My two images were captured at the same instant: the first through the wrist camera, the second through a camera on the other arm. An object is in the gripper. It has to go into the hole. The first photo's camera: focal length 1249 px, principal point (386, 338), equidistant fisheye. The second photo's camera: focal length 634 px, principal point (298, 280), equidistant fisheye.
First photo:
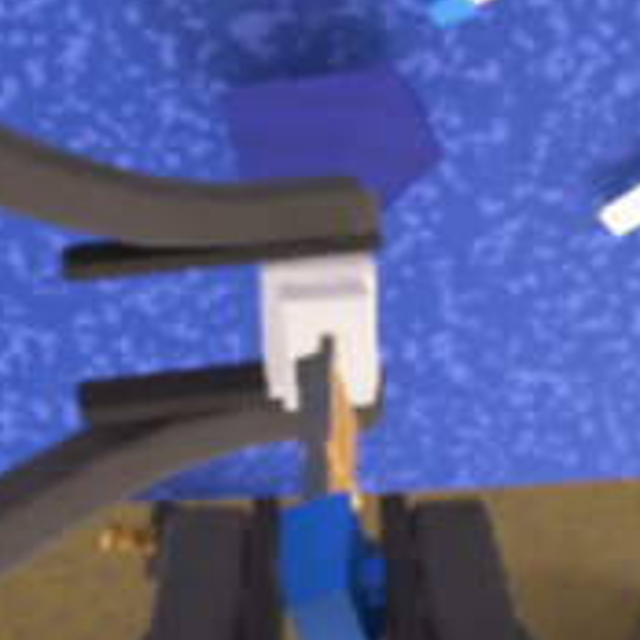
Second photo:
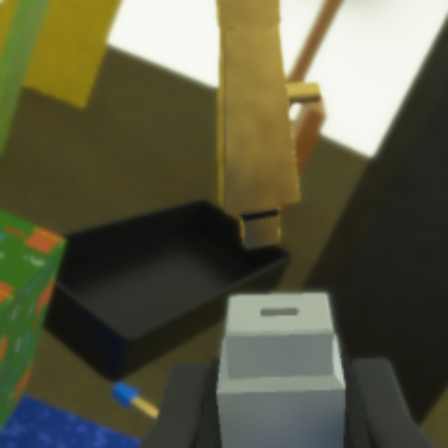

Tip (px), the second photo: (261, 243)
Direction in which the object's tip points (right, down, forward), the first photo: [-0.05, -0.33, 0.94]
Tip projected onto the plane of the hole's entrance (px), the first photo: (315, 339)
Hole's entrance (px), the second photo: (278, 311)
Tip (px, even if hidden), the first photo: (324, 371)
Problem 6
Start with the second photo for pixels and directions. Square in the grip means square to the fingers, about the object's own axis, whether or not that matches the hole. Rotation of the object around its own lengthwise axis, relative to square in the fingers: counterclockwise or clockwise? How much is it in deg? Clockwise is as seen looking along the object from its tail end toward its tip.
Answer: Counterclockwise, 17.2°
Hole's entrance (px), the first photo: (327, 353)
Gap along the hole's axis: 10 mm
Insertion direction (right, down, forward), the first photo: [-0.14, -0.34, 0.93]
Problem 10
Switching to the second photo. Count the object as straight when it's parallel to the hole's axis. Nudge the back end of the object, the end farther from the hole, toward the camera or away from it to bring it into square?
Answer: Away from it
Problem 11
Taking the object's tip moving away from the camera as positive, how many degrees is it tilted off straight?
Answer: 5.1°
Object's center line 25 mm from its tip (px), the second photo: (249, 34)
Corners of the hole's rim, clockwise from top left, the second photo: (259, 308), (297, 307), (298, 314), (259, 315)
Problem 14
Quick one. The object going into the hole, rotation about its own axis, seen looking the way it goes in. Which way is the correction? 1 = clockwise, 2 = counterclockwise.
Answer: 1
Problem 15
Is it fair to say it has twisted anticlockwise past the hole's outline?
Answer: Yes
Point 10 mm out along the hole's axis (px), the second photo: (276, 239)
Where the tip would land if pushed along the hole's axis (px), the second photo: (264, 316)
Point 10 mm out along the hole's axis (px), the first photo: (336, 386)
